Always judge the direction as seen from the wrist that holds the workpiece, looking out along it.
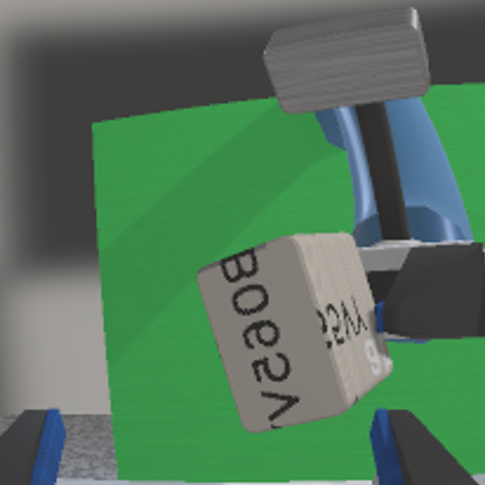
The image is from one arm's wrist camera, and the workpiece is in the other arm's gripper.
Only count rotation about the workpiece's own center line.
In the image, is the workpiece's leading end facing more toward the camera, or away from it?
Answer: Toward
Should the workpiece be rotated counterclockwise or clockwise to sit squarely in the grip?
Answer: Counterclockwise
